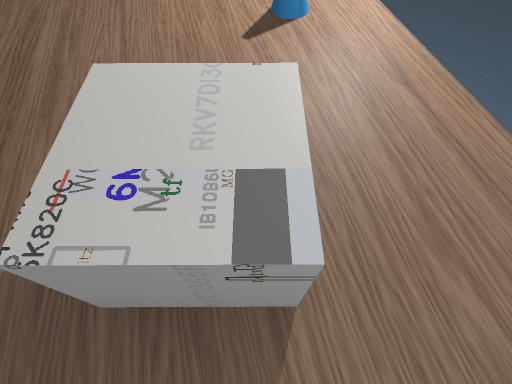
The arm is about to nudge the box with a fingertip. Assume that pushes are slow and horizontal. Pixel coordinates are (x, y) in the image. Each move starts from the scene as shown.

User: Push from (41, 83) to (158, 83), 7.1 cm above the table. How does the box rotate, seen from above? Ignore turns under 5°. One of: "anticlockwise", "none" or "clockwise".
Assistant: clockwise

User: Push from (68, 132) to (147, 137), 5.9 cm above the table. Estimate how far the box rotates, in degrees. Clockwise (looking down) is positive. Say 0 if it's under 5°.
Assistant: 17

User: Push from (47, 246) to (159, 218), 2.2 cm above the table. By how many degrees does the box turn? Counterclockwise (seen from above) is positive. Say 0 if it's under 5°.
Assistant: 0
